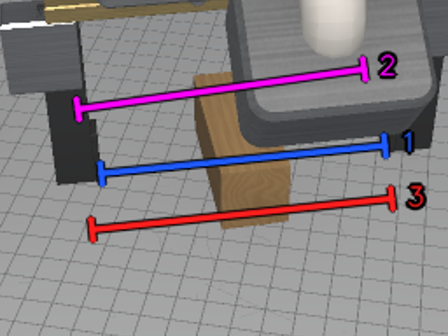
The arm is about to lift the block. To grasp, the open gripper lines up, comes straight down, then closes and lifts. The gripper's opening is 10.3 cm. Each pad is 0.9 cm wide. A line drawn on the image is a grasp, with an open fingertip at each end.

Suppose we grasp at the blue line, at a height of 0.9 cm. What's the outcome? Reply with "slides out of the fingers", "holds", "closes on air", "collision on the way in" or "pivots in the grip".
holds
